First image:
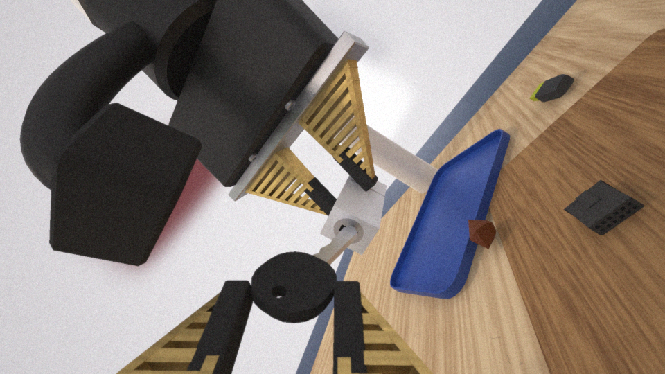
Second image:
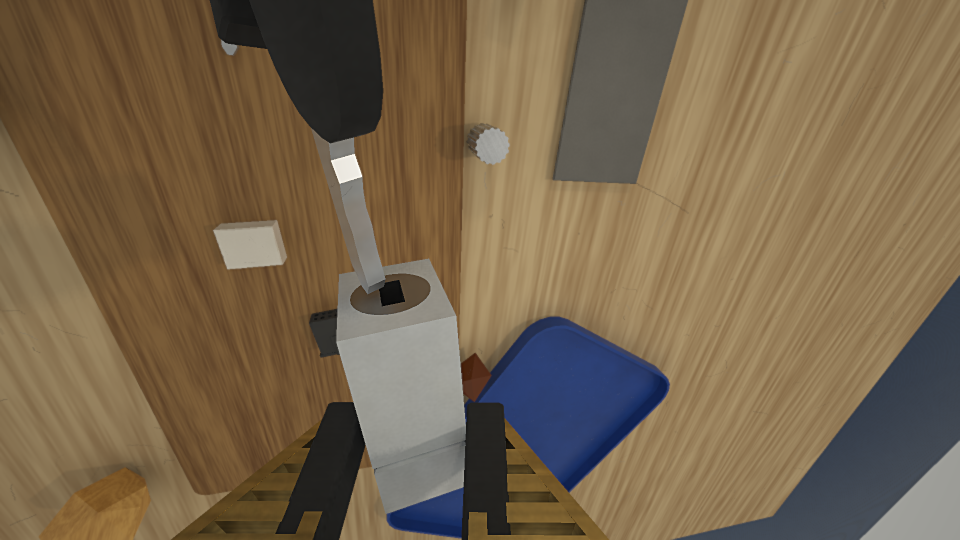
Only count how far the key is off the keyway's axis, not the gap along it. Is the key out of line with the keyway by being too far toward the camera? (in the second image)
No
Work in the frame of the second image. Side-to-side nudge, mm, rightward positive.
3 mm
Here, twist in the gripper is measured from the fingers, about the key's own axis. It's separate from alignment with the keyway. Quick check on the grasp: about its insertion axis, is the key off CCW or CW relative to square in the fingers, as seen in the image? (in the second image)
CW
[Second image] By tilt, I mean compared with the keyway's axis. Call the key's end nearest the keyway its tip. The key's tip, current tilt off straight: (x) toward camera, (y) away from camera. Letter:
y
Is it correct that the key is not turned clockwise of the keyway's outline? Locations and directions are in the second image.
Yes
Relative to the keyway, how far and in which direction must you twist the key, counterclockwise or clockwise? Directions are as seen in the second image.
Twist it 19° clockwise.
